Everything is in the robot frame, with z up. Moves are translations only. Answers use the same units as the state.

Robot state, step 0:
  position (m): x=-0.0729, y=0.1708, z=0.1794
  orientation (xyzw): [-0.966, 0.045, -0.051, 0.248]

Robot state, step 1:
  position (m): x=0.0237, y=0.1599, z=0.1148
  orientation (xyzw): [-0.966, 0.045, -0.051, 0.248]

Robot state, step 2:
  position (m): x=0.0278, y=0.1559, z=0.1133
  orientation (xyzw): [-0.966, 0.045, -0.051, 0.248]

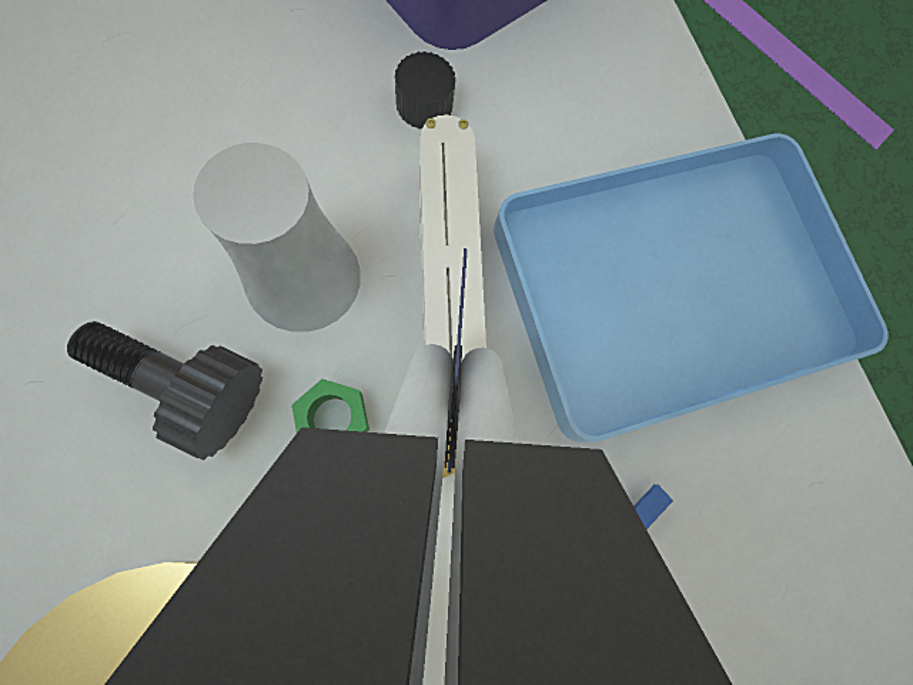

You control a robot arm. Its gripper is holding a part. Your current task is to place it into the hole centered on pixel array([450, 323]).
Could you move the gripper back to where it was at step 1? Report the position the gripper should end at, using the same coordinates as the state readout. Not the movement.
x=0.0237, y=0.1599, z=0.1148

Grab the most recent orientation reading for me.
[-0.966, 0.045, -0.051, 0.248]
